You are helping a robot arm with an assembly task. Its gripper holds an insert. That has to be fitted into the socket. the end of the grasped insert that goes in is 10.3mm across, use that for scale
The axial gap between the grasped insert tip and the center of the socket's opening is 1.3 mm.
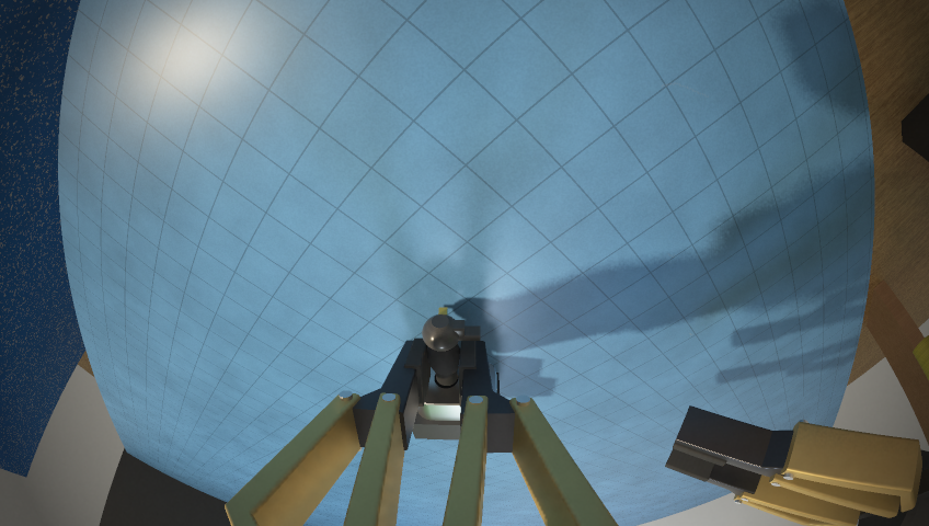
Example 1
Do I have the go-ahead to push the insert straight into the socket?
Yes. It's lined up and straight, so push it straight in.
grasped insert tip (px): (446, 377)
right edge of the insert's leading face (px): (457, 376)
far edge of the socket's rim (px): (445, 368)
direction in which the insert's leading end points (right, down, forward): [0.00, 0.75, 0.66]
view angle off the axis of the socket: 32°
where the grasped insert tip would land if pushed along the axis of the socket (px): (447, 378)
